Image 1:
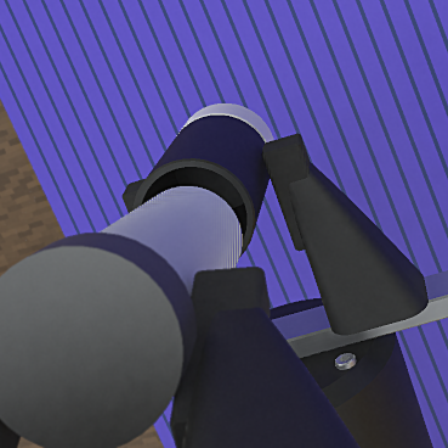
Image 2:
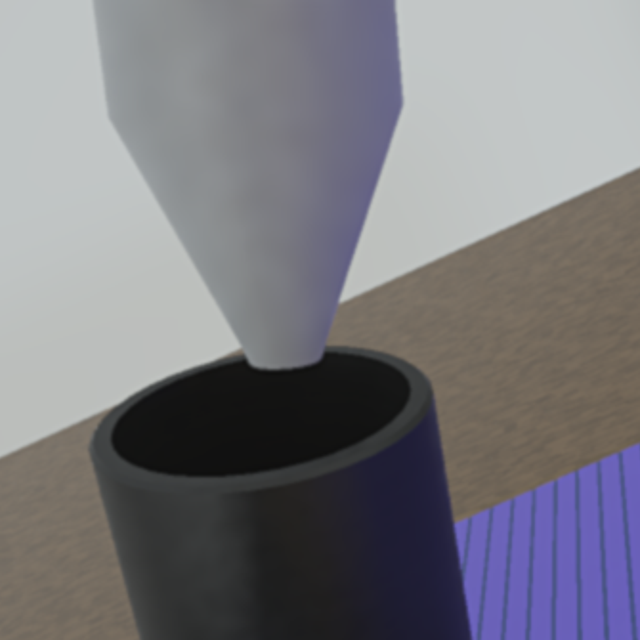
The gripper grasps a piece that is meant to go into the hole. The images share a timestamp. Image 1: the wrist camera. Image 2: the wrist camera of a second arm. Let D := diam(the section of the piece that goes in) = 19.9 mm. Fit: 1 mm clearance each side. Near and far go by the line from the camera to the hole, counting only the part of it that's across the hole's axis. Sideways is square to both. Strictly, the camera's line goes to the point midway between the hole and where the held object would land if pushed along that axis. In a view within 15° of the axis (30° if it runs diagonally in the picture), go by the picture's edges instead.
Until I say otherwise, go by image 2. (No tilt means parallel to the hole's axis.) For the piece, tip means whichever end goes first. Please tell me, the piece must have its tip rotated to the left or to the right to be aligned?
To the right.
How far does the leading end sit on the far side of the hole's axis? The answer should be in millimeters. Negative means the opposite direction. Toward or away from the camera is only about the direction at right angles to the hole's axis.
-1.4
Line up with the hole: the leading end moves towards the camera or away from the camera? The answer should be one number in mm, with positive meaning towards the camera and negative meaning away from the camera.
-1.4
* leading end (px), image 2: (285, 360)
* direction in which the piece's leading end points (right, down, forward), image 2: [0.03, 0.95, 0.30]
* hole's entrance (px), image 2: (263, 409)
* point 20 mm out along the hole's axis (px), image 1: (176, 253)
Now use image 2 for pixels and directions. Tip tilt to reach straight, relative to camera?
8.3° away from the camera.
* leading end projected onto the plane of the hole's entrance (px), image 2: (296, 410)
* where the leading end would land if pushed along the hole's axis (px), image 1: (206, 217)
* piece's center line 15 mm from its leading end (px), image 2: (263, 152)
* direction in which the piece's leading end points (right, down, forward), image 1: [0.02, -0.09, 1.00]
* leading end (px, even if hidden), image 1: (203, 224)
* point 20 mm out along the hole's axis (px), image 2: (207, 147)
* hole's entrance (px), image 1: (193, 218)
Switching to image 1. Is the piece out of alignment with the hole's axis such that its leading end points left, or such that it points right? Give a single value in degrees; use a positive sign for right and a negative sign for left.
+4.7
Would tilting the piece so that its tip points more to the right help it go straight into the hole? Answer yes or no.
no
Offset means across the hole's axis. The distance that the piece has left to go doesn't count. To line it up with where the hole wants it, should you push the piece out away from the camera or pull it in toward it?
Push out
